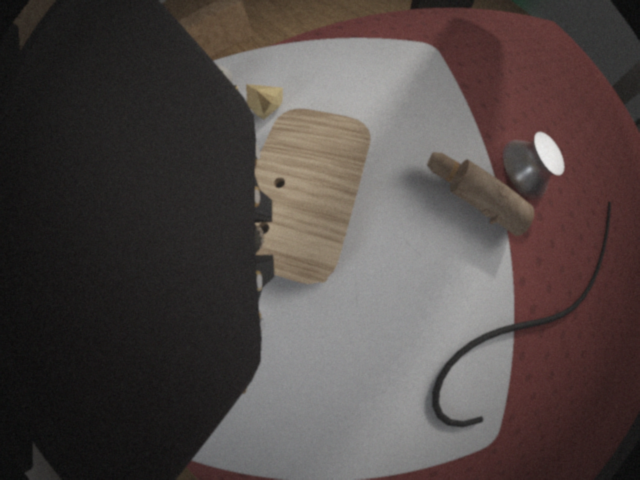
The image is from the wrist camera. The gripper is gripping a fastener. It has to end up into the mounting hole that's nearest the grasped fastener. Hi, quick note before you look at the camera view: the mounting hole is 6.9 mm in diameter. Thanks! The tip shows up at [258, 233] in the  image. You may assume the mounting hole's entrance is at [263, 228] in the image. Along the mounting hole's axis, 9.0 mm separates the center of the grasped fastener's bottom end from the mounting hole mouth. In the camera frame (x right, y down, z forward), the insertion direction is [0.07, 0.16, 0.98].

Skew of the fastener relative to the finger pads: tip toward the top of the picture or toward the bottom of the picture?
Up

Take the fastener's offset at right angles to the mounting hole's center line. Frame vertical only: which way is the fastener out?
Toward the bottom

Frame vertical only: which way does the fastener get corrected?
Toward the top

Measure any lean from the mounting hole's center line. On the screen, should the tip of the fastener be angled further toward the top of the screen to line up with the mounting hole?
No

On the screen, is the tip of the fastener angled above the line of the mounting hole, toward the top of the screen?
Yes

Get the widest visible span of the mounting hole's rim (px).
13

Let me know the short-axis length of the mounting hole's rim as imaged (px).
12

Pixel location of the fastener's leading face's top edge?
[258, 227]

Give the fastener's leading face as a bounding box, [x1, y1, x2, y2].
[252, 227, 263, 238]

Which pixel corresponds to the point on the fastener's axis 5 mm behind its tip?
[255, 234]

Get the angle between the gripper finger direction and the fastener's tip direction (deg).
11.9

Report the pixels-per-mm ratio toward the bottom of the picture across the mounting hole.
1.8

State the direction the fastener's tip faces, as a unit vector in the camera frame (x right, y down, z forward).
[-0.02, -0.15, 0.99]

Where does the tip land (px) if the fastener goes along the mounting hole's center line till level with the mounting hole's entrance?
[263, 236]

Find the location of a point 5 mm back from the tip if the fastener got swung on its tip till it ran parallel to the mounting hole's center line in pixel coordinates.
[254, 231]

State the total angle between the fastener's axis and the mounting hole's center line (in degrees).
18.7
